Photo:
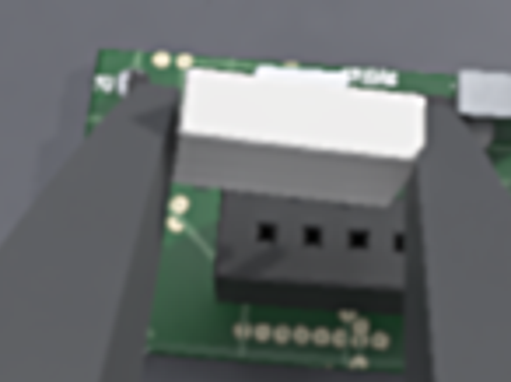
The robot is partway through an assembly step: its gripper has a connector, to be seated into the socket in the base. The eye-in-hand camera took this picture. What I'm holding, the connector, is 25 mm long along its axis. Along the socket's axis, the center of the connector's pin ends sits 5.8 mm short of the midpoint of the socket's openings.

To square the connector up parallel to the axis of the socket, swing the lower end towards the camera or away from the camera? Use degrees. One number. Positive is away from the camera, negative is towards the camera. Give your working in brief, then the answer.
If it were straight, the connector would be seen about 22° from end-on
It's seen about 18° from end-on
Its upper end leans 22 - 18 = 4° towards the camera, so its lower end points away from the camera
Answer: -4

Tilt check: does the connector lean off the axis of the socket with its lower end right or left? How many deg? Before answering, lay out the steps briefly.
Lower end at (271, 193)
20 mm back along its center line: (297, 132)
If it were straight, that would be at (273, 113)
The difference has a component of 25.4 px right
At about 10.86 px/mm, that's 25.4 / 10.86 = 2.3 mm
Its upper end leans asin(2.3 / 20) = 7° that way, so its lower end points left
Answer: 7° left

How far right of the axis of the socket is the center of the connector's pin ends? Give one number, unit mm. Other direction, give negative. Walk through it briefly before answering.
Lower end at (271, 193), socket at (334, 237)
Gap along the axis ≈ 5.8 mm
Pushed straight in, it lands at (271, 212)
Its miss has a component of 65.4 px left
Scale that way ≈ 9.06 px/mm
Offset = 65.4 / 9.06 = 7.2 mm
Answer: -7.2

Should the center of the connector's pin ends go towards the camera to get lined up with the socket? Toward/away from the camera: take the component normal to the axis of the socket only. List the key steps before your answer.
Lower end at (271, 193), socket at (334, 237)
Gap along the axis ≈ 5.8 mm
Pushed straight in, it lands at (271, 212)
Its miss has a component of 20.1 px away from the camera
Scale that way ≈ 8.47 px/mm
Offset = 20.1 / 8.47 = 2.4 mm
Answer: Yes

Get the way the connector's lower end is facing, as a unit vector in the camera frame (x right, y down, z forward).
[-0.16, 0.41, 0.90]
